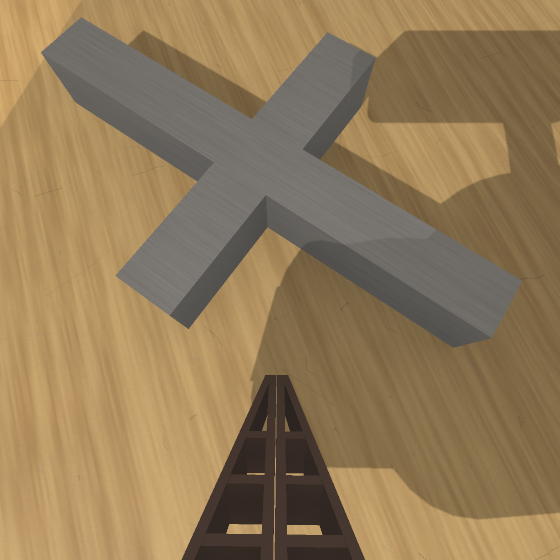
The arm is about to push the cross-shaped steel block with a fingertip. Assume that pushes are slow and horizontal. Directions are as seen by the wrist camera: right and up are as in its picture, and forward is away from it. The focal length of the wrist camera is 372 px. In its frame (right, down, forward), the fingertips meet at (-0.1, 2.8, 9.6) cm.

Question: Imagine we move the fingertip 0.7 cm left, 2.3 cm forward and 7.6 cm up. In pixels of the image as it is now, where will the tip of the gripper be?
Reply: (254, 128)

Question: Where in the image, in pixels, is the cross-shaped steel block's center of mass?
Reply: (260, 176)

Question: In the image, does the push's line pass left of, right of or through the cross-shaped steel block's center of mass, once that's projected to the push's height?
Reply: Through it

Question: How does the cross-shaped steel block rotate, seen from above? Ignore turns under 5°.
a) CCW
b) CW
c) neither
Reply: c

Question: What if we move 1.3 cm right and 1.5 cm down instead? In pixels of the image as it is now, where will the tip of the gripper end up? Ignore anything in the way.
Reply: (326, 444)
